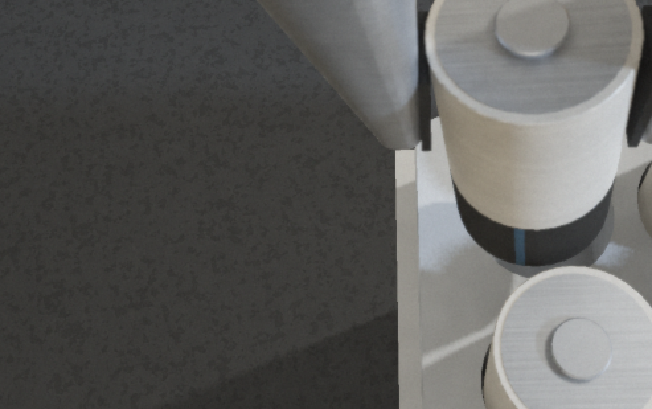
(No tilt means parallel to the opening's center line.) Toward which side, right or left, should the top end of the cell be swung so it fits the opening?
right
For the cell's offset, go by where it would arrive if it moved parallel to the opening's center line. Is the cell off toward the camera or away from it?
toward
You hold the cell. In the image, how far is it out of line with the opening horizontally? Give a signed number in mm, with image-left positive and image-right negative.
+2 mm
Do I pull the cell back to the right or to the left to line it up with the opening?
right
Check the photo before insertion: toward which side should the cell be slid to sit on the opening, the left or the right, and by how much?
The right, 2 mm
